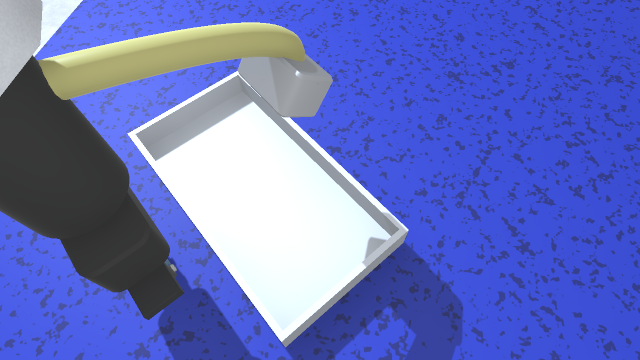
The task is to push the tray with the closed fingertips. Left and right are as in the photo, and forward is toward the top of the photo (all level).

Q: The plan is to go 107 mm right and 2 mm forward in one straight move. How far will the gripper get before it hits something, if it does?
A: About 30 mm
